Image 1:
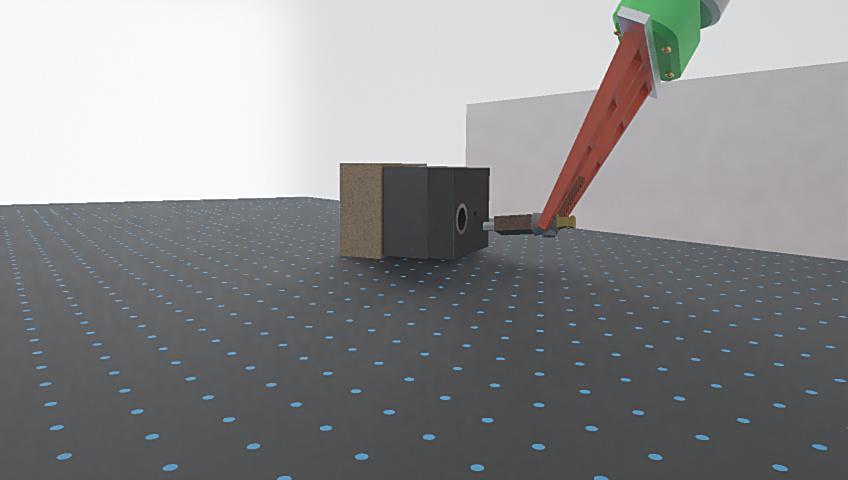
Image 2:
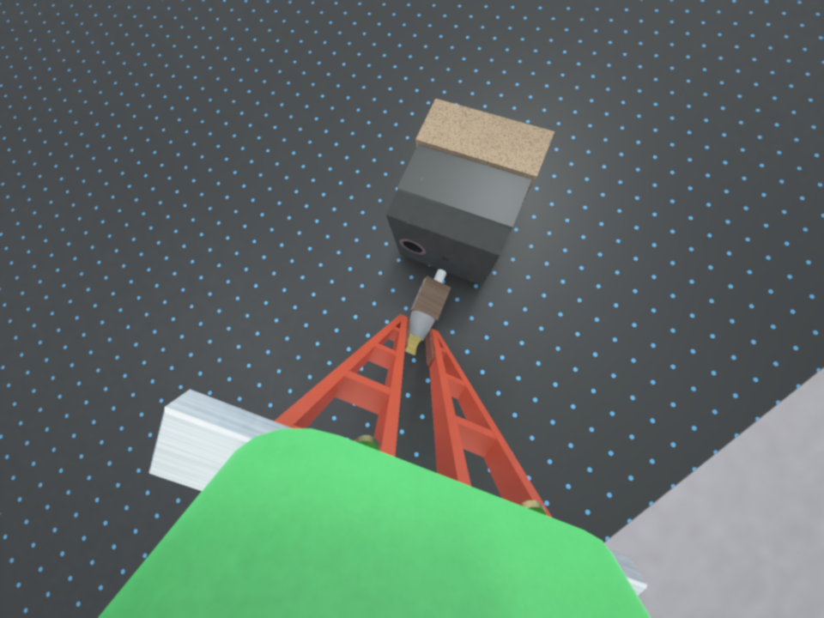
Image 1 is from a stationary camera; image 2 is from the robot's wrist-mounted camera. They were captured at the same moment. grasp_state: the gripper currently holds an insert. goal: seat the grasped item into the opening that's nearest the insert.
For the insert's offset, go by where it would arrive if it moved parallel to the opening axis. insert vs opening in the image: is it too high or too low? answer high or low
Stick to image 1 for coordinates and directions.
low
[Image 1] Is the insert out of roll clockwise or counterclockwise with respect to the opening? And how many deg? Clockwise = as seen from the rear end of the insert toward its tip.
Clockwise, 16°
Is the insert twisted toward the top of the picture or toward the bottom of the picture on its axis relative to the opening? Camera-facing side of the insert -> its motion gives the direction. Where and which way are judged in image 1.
Up
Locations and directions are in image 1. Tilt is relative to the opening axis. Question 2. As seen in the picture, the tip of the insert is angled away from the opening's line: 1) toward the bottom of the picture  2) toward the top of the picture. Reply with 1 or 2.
1
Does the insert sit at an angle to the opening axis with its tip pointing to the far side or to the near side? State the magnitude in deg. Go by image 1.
0°
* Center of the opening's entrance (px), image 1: (475, 216)
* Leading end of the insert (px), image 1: (484, 226)
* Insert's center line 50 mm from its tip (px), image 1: (567, 222)
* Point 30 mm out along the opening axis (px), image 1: (523, 218)
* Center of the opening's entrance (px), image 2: (446, 259)
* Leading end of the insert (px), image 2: (442, 271)
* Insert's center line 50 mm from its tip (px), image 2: (410, 345)
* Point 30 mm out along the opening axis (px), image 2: (427, 304)
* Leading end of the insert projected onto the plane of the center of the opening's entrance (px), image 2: (445, 263)
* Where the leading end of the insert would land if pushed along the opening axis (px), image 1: (474, 226)
